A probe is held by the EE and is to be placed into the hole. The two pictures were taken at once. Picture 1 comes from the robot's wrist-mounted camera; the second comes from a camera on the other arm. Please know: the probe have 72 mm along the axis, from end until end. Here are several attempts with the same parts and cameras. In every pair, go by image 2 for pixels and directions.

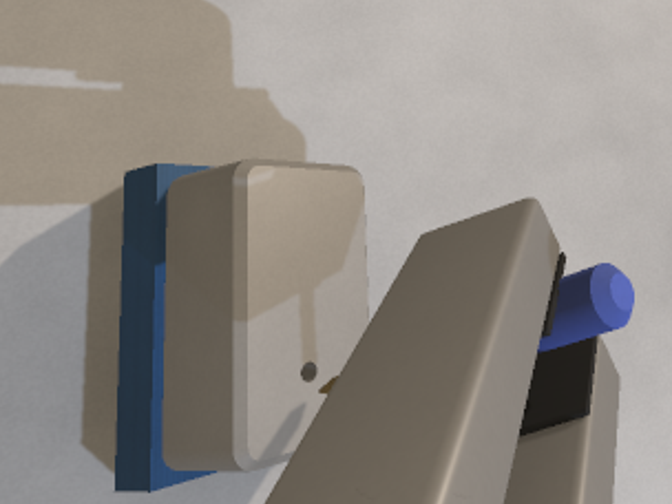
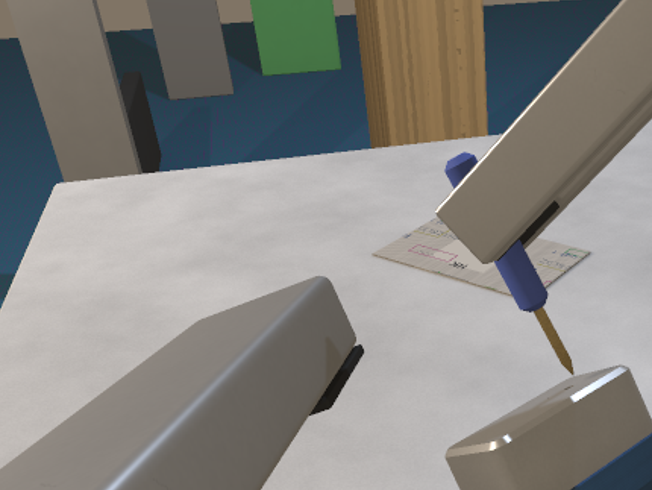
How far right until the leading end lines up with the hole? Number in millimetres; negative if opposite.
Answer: -3
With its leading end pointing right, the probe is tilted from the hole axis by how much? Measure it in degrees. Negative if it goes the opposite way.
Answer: 4.0
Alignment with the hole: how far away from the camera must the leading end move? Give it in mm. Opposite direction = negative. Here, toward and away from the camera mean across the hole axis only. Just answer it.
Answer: -2
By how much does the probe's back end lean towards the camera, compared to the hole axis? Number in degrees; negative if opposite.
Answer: 10.6
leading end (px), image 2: (573,375)
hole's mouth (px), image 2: (569,387)

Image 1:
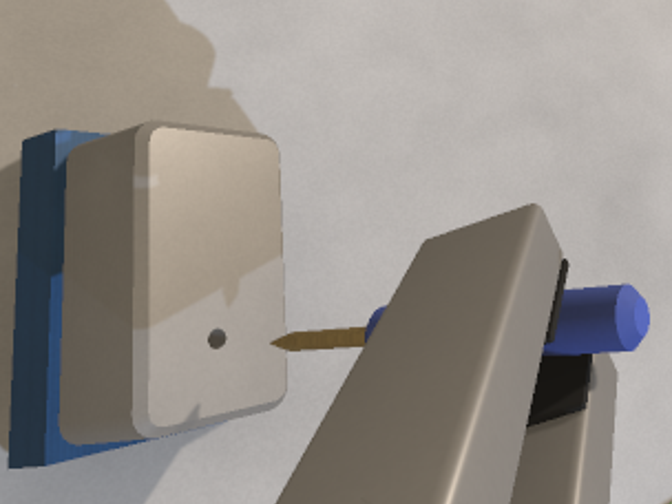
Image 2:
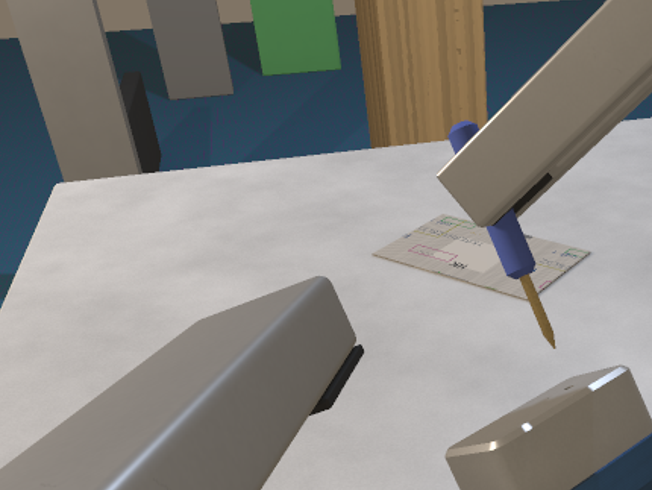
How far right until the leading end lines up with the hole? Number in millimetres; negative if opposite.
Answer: -1
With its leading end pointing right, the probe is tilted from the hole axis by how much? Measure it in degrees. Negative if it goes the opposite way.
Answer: -1.2
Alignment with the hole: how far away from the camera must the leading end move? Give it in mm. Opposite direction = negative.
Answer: -2
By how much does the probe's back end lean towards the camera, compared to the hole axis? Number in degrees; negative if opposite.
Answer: -3.6
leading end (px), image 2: (554,348)
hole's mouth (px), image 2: (569,387)

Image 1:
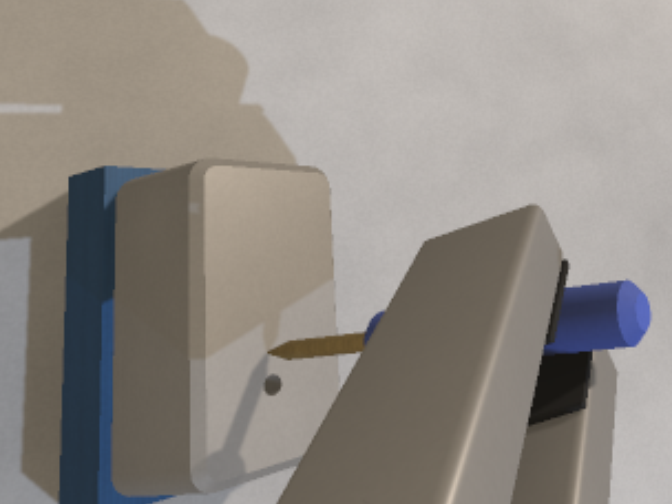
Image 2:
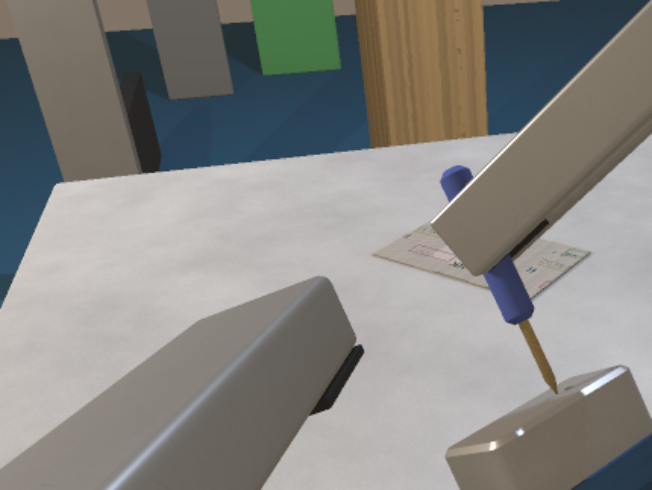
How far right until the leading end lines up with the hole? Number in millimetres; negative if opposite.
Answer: 4
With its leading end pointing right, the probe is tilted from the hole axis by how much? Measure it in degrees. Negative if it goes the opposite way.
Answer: 0.9
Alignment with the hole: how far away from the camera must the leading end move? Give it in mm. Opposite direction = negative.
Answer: 4
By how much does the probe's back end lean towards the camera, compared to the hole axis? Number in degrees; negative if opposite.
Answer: -3.4
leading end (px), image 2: (557,394)
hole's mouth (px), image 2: (569,387)

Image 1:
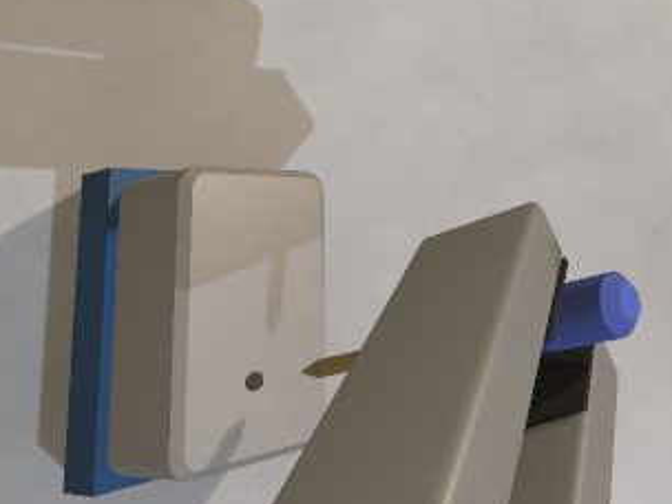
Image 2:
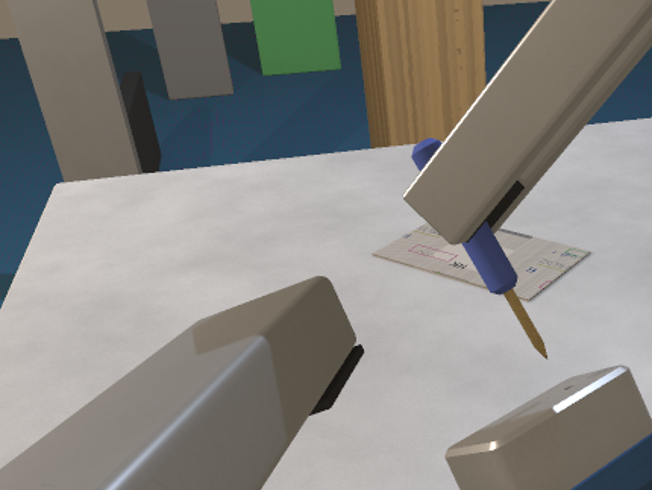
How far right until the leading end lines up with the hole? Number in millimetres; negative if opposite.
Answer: 2
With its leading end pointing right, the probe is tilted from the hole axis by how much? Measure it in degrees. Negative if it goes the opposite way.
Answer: 5.8
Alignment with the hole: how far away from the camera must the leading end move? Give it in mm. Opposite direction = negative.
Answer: -1
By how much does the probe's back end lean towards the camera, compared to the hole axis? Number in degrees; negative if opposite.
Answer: 4.0
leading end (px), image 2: (547,358)
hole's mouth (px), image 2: (569,387)
